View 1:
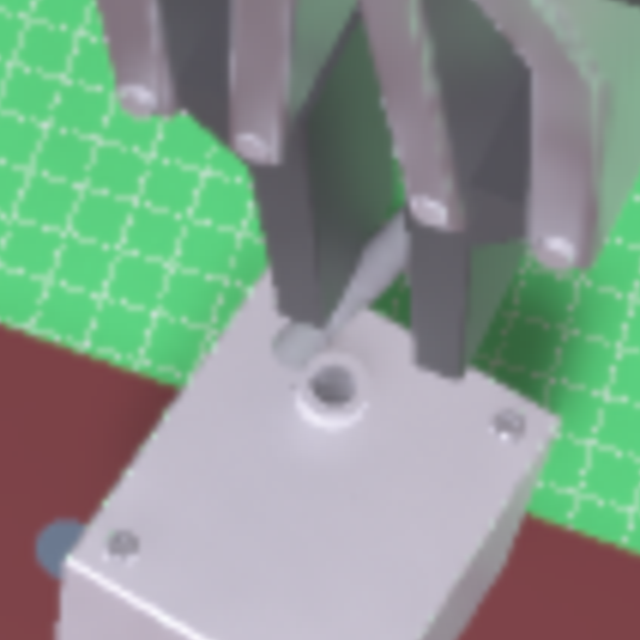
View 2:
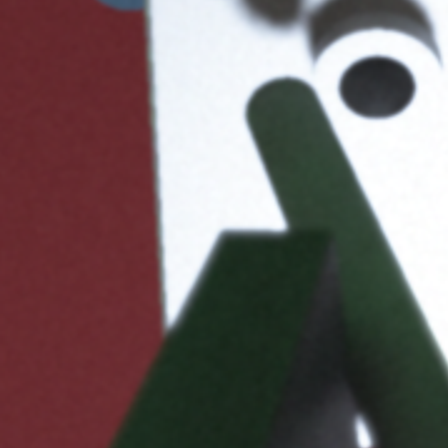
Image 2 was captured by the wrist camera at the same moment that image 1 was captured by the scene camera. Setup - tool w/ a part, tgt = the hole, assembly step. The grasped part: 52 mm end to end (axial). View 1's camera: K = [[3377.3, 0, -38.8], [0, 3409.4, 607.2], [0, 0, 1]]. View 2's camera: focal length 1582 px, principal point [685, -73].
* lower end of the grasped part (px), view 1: [292, 349]
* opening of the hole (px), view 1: [333, 384]
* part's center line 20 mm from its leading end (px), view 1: [347, 293]
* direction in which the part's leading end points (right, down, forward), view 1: [-0.28, 0.29, 0.92]
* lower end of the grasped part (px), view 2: [282, 109]
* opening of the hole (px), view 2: [377, 88]
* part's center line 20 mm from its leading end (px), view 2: [343, 248]
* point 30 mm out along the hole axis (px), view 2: [365, 347]
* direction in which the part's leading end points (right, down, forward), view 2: [-0.41, -0.35, 0.84]
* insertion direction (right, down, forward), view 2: [-0.15, -0.44, 0.89]
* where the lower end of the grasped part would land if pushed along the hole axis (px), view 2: [285, 88]
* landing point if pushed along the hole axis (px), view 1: [289, 359]
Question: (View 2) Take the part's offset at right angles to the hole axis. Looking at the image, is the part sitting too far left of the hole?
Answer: Yes
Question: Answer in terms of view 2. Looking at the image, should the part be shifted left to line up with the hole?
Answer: No
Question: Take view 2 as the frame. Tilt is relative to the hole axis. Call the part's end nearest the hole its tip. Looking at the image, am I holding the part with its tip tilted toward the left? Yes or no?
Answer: Yes
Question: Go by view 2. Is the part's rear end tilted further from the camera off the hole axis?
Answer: no
